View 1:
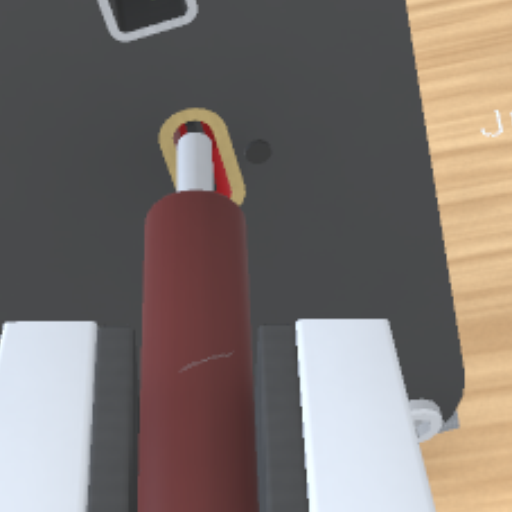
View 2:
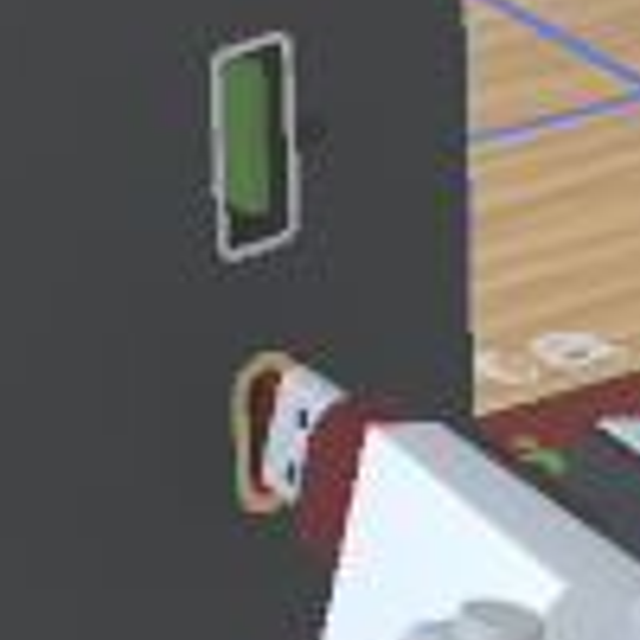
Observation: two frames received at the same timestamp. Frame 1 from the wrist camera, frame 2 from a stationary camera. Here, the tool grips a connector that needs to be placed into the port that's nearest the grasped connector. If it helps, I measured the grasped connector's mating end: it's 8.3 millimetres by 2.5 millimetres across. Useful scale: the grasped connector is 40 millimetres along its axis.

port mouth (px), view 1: (203, 166)
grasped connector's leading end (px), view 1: (195, 173)
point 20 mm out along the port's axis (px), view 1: (239, 354)
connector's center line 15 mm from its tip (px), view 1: (196, 325)
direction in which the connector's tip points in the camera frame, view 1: [-0.01, -0.79, 0.62]
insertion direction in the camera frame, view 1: [-0.12, -0.74, 0.66]
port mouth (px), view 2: (267, 432)
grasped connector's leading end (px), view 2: (285, 425)
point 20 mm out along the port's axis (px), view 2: (472, 538)
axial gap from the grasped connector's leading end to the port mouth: 2.6 mm
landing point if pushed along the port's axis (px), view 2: (259, 412)
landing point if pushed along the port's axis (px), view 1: (191, 152)
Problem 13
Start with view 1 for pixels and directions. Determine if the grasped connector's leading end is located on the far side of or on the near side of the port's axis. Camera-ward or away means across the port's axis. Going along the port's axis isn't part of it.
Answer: near side
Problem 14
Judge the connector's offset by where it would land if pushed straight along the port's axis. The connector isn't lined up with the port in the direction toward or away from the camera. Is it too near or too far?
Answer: Too near
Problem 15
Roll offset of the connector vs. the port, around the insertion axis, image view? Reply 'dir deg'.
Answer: cw 14
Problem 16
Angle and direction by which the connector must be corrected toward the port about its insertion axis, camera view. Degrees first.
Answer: 14° counterclockwise
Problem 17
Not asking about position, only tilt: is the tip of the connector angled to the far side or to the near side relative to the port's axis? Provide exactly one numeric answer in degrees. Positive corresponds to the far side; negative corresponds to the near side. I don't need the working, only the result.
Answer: -2
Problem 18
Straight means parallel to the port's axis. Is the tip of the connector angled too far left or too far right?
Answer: Too far right
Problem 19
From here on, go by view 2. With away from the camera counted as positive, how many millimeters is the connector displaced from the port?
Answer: -1.4 mm
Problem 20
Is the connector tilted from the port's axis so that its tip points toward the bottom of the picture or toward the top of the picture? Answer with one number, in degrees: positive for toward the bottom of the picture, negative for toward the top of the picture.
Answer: -6
